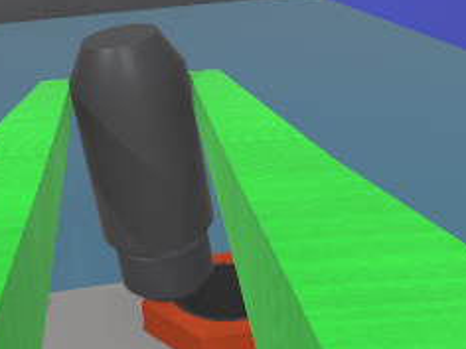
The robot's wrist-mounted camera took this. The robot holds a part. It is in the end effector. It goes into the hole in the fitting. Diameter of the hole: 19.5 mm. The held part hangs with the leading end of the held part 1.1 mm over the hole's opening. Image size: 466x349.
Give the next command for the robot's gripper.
Swing the part's back end 7° right and 3° farther from the camera, pivoting on its bottom. Move the part 10.5 mm right and 1.7 mm closer to the camera. Then slide it straight in.
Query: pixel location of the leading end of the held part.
(170, 281)
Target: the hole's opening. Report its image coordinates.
(222, 290)
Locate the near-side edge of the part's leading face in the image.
(170, 301)
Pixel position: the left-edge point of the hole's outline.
(174, 291)
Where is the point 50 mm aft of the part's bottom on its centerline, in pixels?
(122, 52)
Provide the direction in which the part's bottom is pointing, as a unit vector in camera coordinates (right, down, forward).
[0.20, 0.95, 0.23]
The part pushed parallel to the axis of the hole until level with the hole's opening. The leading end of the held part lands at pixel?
(170, 286)
